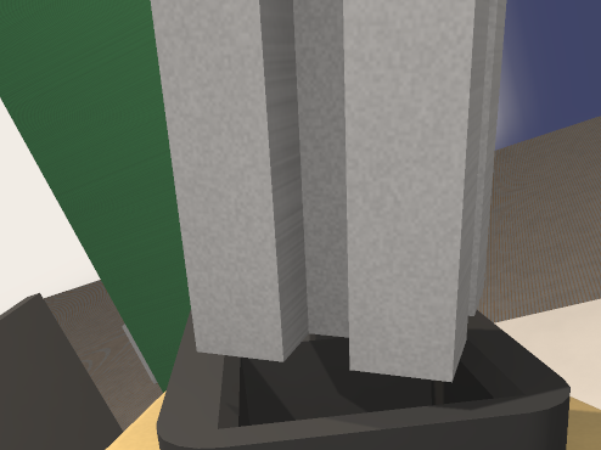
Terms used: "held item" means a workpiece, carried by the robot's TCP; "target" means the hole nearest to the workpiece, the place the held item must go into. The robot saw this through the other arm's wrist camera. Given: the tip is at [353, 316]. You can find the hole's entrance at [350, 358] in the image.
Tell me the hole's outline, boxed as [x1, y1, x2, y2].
[236, 316, 501, 419]
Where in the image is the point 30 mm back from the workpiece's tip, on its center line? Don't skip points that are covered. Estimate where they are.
[350, 64]
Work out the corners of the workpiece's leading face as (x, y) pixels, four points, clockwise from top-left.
[196, 351], [289, 274], [483, 288], [452, 382]
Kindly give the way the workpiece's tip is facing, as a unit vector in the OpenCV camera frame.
[0.04, 0.90, 0.44]
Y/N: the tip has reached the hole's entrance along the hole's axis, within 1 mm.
no
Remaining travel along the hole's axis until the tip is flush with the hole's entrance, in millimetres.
6 mm
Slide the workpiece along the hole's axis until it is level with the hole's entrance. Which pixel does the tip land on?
[356, 359]
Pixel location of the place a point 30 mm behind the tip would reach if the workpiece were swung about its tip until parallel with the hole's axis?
[340, 66]
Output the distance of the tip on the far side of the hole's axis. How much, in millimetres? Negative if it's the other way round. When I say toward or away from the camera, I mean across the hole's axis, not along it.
-1
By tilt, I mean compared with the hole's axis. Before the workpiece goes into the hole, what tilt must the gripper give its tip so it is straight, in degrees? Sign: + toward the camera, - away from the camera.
+5°
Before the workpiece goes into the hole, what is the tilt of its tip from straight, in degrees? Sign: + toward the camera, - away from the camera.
-5°
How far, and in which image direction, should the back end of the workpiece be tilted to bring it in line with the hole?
2° to the left
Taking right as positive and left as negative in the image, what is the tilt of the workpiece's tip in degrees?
-2°
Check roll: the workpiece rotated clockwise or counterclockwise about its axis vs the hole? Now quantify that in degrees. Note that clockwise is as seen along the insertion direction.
clockwise, 25°
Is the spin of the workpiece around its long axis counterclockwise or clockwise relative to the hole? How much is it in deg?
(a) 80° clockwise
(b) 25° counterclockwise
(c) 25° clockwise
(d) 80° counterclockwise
c
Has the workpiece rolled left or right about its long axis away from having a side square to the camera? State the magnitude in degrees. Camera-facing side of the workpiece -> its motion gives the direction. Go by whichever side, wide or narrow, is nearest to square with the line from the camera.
left, 17°
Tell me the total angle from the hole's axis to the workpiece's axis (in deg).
6°
